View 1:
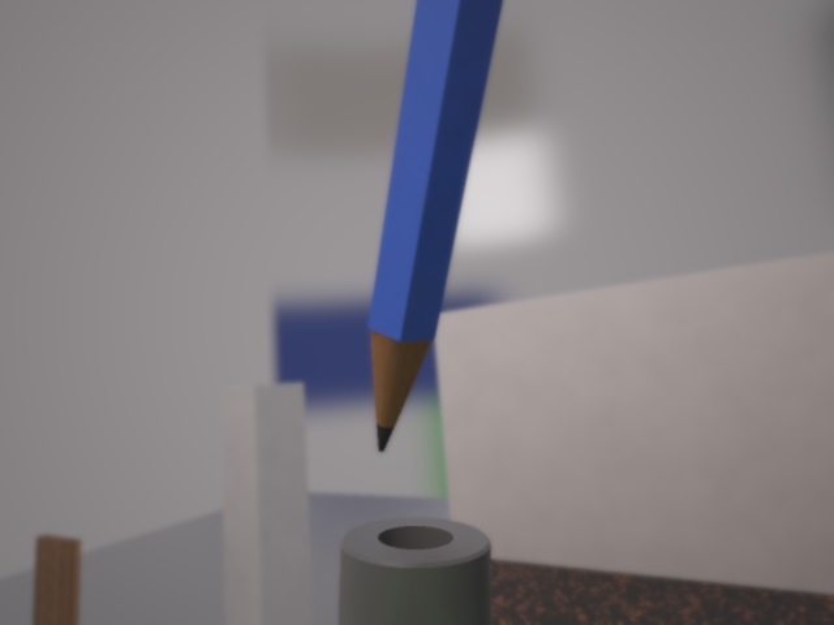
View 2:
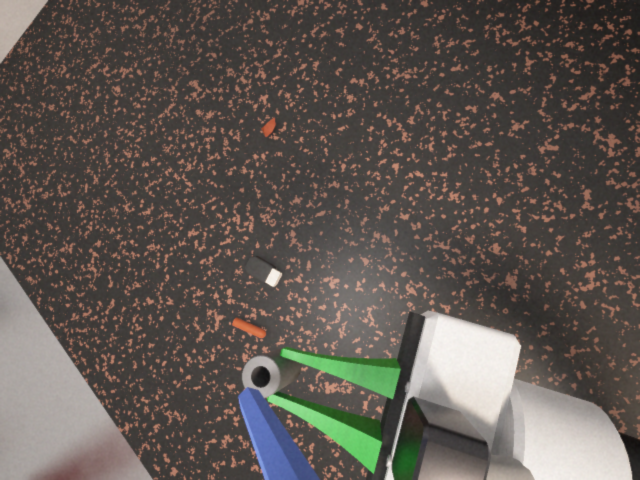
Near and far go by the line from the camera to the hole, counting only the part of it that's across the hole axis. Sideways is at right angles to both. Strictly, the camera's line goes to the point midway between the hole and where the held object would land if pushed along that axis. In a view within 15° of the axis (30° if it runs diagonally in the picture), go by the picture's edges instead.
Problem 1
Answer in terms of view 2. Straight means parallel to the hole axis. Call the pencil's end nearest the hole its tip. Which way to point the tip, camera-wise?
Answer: Toward the camera.

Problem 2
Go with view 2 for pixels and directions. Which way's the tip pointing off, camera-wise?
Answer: Away from the camera.

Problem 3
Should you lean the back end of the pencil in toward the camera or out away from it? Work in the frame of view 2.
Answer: away

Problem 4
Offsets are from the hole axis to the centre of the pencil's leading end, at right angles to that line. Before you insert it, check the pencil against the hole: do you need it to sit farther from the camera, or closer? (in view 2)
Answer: Closer

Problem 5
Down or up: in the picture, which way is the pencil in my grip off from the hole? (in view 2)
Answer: down

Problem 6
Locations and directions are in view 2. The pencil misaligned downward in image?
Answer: Yes

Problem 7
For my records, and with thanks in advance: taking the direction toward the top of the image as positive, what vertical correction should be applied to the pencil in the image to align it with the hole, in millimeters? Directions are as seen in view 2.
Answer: +2.7 mm
